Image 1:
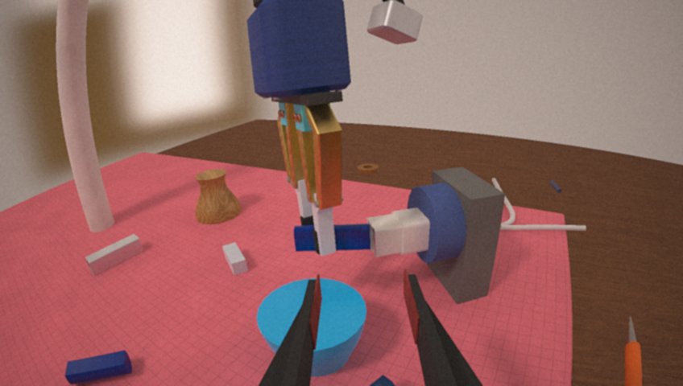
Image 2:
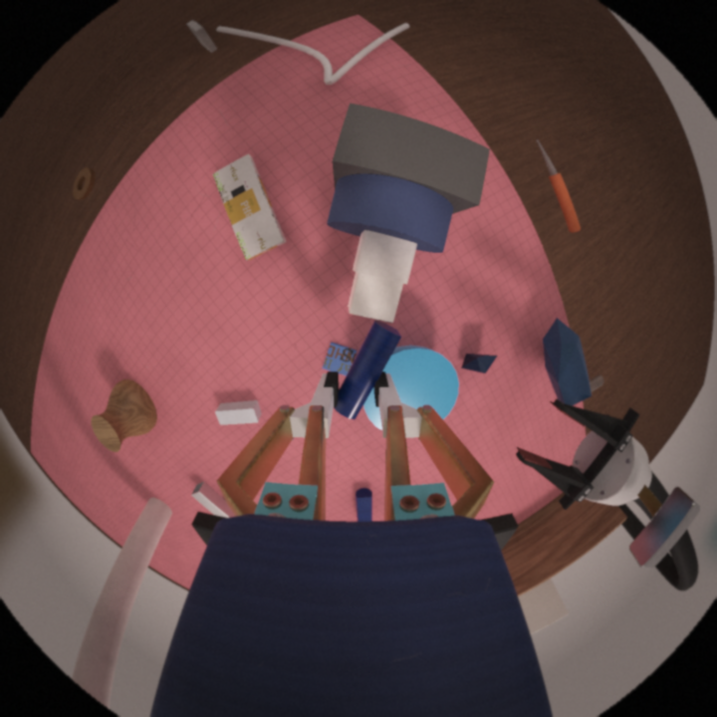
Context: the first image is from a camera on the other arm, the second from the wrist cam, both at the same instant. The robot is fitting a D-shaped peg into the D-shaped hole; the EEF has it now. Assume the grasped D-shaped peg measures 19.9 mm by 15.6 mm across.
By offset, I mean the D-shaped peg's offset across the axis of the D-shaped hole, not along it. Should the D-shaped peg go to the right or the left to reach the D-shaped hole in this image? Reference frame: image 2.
The left
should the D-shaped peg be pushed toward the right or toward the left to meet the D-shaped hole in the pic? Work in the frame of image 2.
toward the left
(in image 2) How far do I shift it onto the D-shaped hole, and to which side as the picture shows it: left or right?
14 mm to the left
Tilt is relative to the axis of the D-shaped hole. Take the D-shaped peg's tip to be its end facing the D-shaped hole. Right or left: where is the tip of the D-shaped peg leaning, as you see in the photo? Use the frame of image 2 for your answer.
right
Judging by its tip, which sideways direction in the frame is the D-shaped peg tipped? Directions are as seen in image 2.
Right
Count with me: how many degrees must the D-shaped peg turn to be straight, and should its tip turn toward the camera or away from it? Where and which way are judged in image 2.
3 degrees, toward the camera.
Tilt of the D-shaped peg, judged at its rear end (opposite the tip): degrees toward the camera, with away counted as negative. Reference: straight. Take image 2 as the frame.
3°
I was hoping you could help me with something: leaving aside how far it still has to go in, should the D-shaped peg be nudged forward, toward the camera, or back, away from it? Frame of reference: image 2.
back
